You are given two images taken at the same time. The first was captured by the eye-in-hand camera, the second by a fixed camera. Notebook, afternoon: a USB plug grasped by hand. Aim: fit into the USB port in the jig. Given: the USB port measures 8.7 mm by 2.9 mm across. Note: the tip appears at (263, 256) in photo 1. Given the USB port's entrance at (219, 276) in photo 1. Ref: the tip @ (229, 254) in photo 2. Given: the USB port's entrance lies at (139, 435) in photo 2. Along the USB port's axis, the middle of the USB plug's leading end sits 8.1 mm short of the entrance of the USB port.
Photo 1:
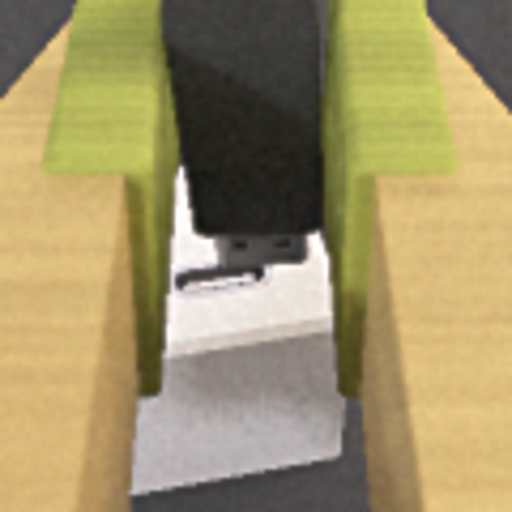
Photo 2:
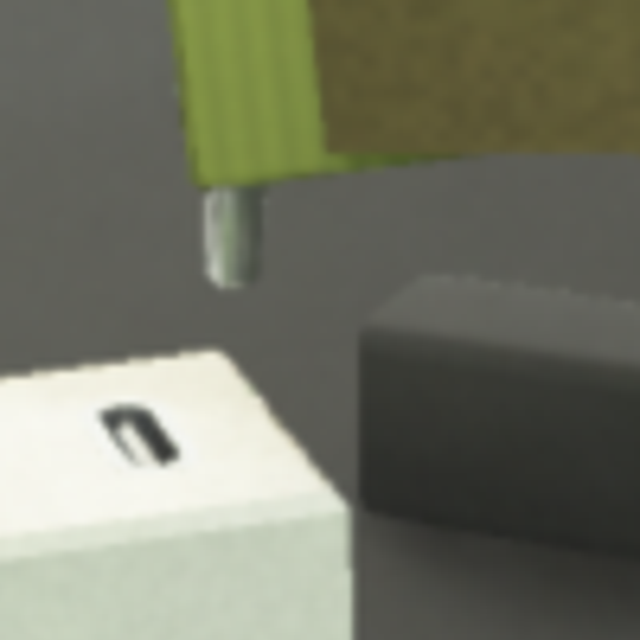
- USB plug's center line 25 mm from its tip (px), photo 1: (245, 52)
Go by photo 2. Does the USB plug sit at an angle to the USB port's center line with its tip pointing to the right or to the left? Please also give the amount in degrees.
Left, 8°
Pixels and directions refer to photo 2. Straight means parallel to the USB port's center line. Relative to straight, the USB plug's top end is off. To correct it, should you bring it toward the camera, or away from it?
away
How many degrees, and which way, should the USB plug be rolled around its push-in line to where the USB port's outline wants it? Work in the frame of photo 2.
13° counterclockwise.
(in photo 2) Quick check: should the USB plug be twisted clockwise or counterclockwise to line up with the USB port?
counterclockwise
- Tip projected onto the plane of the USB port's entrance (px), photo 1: (260, 318)
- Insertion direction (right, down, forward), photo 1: [-0.02, 0.77, 0.64]
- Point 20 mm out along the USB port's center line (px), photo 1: (220, 113)
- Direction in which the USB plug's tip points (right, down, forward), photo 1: [0.06, 0.68, 0.73]
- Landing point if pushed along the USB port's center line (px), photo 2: (234, 403)
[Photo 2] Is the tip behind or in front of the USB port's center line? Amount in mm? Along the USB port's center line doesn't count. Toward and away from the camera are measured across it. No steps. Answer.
Behind, 4.0 mm
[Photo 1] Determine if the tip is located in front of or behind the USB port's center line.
In front
